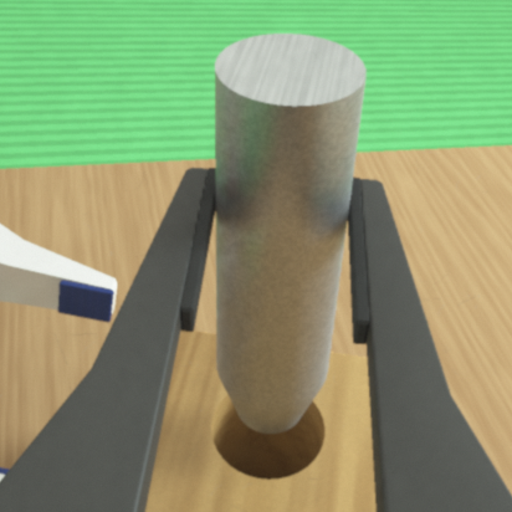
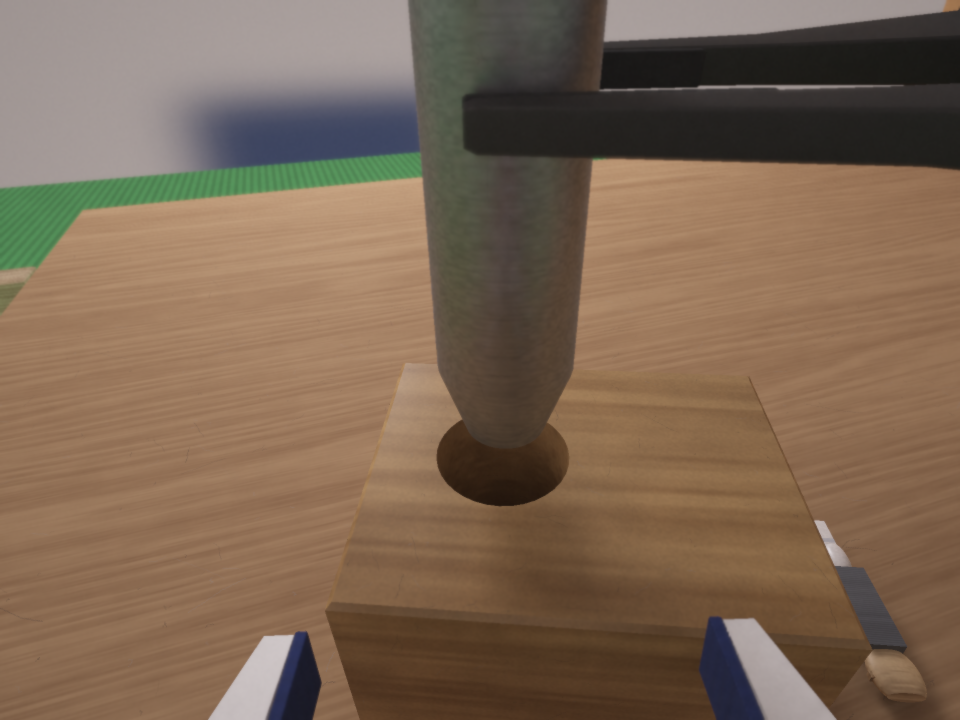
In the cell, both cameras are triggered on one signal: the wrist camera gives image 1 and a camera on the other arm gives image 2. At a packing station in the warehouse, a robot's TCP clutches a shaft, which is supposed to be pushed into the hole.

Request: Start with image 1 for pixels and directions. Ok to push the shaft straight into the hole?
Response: Yes. It's lined up and straight, so guide it straight in.
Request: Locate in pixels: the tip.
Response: [269, 404]
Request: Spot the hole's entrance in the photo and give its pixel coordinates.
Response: [268, 427]
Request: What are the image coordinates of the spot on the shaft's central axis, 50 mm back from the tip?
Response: [278, 262]
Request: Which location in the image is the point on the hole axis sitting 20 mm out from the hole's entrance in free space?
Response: [271, 379]
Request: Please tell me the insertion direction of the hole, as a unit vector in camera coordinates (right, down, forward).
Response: [-0.04, 0.80, 0.60]
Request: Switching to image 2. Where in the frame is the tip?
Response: [505, 420]
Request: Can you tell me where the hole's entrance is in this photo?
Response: [502, 453]
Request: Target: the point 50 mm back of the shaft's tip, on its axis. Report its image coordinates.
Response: [506, 201]
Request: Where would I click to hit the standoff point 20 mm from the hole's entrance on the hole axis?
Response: [503, 386]
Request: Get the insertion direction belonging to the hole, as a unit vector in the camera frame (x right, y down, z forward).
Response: [0.02, 0.80, 0.60]
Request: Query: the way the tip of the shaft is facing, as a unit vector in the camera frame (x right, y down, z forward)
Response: [0.02, 0.80, 0.60]
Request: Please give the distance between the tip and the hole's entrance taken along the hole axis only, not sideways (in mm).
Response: 10.4 mm
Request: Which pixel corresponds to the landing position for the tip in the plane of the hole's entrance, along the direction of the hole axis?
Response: [504, 453]
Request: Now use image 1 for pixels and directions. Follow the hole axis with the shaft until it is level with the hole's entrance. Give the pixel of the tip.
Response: [268, 428]
